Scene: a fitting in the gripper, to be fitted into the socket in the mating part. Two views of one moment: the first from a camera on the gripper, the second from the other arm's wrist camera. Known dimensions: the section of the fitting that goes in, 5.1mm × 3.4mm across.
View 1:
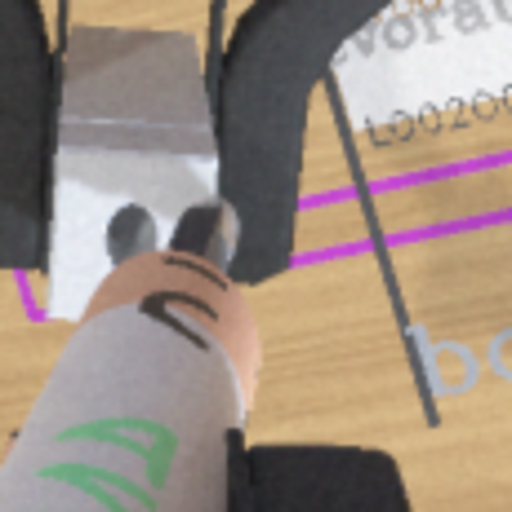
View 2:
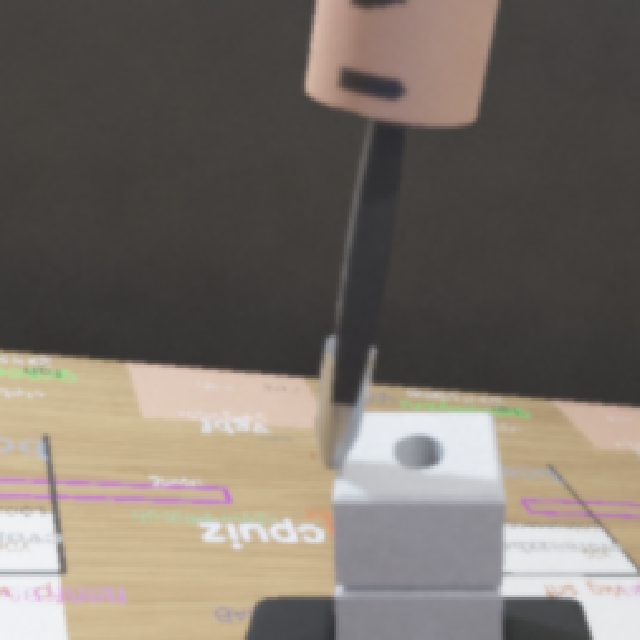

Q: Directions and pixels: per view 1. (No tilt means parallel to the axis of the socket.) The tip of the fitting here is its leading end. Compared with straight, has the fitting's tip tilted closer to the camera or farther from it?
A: Farther from the camera.

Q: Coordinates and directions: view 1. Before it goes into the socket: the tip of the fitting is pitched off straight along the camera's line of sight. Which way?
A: Away from the lens

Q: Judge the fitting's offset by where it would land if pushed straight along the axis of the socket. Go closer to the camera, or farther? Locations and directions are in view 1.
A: Farther.

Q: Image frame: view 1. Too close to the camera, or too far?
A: Too close.

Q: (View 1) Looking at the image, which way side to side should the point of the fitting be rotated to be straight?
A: Left

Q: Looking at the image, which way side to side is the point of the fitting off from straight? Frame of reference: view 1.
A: Right

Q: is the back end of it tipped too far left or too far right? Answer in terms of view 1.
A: left

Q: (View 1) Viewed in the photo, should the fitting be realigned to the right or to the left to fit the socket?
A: Left
